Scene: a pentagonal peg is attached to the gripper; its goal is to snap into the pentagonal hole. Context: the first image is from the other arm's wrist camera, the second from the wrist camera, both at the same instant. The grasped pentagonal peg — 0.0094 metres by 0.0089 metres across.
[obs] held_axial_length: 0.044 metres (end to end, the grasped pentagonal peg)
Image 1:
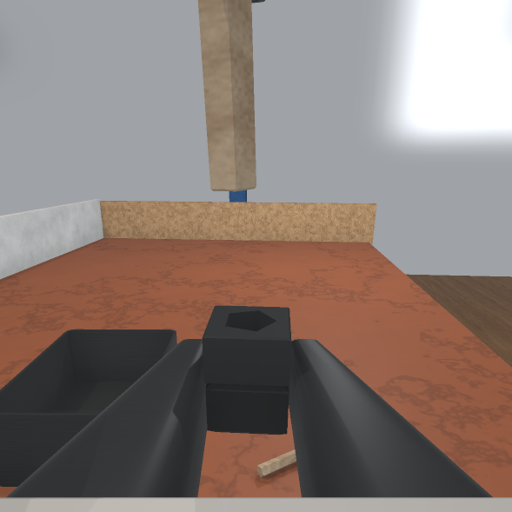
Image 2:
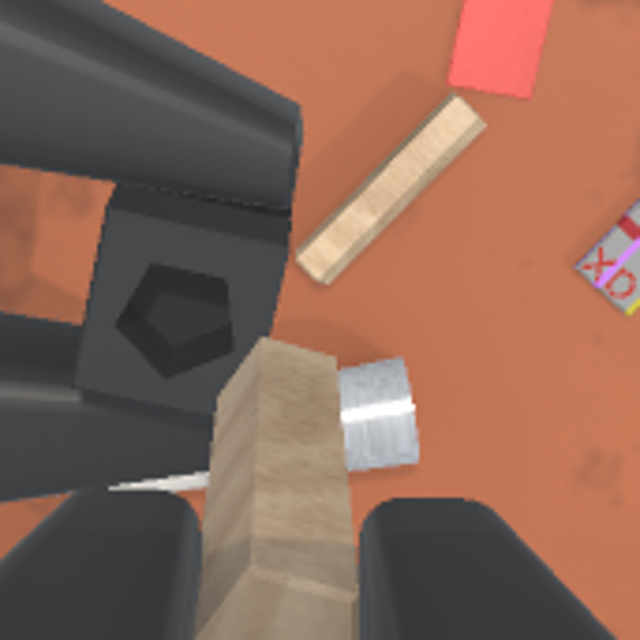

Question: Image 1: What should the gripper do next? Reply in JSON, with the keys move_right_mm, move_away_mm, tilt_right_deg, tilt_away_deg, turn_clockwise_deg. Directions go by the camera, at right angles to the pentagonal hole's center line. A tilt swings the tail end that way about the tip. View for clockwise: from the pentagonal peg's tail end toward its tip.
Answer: {"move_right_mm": 3.3, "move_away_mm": -9.3, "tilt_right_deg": 2, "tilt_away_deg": 0, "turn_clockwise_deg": -4}
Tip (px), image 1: (232, 189)
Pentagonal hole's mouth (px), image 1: (249, 320)
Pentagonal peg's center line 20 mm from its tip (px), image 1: (227, 78)
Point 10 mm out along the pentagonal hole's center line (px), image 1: (249, 274)
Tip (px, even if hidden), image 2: (283, 394)
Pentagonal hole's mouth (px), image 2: (178, 320)
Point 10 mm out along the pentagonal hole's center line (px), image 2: (170, 355)
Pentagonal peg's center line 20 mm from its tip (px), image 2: (283, 487)
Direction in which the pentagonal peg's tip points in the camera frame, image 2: [0.00, -0.28, 0.96]
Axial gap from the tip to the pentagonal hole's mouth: 25.4 mm
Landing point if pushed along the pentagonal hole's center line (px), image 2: (286, 298)
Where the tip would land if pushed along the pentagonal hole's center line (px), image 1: (234, 304)
